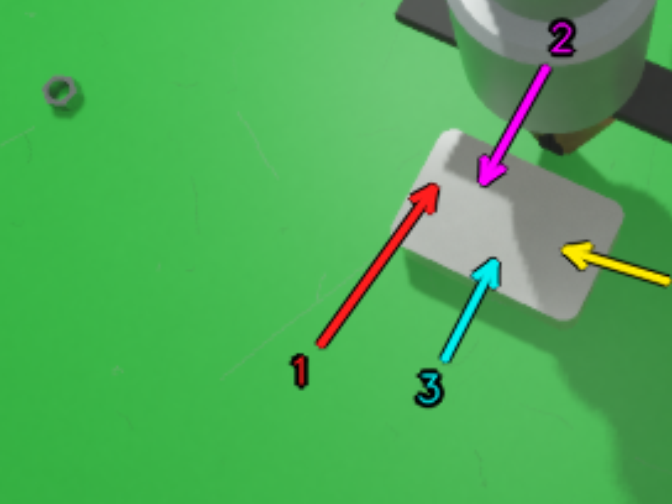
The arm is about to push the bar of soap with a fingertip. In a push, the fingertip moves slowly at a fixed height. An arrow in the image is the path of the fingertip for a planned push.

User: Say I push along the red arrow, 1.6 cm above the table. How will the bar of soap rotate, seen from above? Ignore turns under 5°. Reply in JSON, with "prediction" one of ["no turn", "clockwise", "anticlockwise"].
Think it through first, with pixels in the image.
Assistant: The push goes from (321, 344) to (433, 188).
In the image, it goes mostly up.
The center of mass is at (509, 230).
The push's line passes left of the center of mass.
Pushing up, left of the center of mass, turns it clockwise.
Answer: {"prediction": "clockwise"}
